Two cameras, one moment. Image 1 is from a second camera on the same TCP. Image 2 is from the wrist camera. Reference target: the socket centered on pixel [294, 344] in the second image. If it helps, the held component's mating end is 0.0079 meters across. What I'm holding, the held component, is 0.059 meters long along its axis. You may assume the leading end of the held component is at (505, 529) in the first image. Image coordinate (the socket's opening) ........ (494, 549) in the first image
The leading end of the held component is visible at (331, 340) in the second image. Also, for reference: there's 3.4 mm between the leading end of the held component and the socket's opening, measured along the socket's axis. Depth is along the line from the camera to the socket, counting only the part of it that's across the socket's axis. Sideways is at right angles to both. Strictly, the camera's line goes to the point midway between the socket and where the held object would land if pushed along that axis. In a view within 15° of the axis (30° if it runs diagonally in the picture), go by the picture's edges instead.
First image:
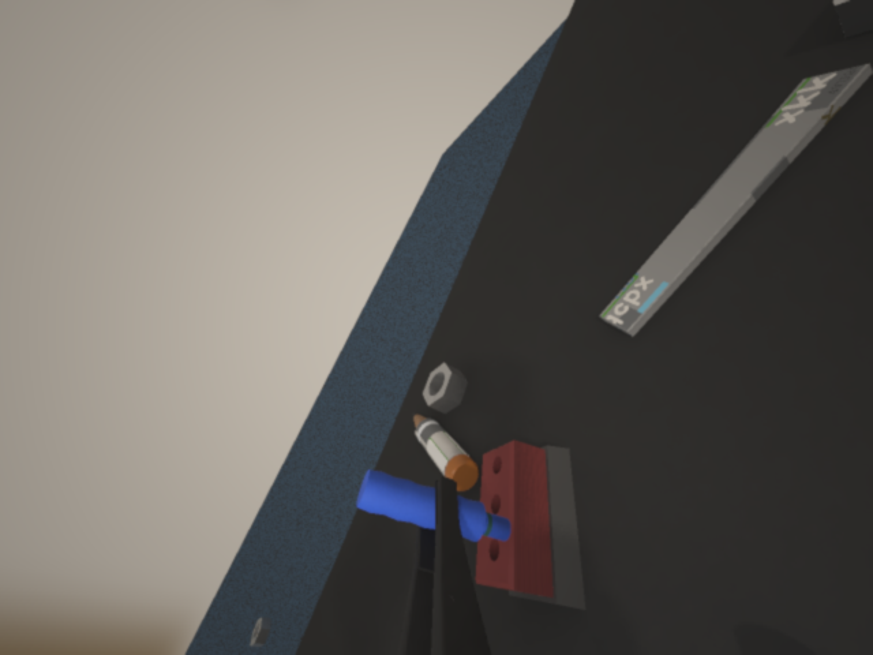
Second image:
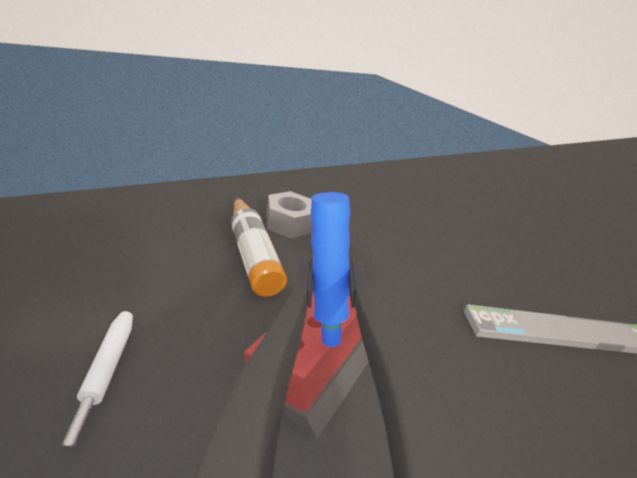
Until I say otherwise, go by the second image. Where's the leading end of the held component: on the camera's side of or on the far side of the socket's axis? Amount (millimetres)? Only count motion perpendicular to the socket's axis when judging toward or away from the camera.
camera's side, 2.7 mm
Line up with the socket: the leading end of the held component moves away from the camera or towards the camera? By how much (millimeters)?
away, 2.7 mm
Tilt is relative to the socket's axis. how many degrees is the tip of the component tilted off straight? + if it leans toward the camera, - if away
+2.5°
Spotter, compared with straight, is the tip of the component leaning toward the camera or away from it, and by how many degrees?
Toward the camera, 2.5°
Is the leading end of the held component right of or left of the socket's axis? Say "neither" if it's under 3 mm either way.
right
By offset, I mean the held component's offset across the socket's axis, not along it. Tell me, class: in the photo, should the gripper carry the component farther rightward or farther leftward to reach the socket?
It should carry it farther leftward.
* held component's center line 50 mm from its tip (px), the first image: (386, 494)
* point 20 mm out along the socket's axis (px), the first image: (451, 539)
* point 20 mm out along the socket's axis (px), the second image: (291, 303)
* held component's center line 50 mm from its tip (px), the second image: (330, 222)
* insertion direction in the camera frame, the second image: [0.02, 0.91, 0.42]
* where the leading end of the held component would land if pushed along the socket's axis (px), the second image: (331, 347)
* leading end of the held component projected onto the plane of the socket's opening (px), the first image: (513, 531)
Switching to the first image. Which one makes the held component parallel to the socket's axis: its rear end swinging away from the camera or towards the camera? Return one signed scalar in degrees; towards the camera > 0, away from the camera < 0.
1.5
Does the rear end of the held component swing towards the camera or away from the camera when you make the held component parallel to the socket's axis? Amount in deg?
towards, 1.5 degrees
